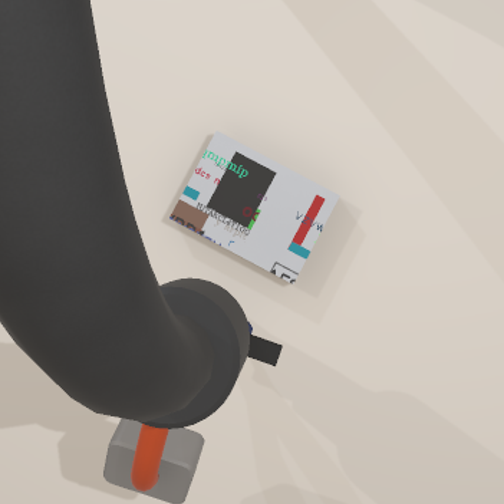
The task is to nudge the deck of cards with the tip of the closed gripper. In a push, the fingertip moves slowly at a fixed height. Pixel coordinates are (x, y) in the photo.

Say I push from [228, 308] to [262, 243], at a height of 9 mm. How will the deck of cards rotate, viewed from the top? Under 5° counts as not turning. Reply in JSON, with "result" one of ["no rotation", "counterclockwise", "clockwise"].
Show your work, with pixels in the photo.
In the photo, it goes mostly up.
The center of mass is at [255, 207].
The push's line passes right of the center of mass.
Pushing up, right of the center of mass, turns it counterclockwise.
Answer: {"result": "counterclockwise"}
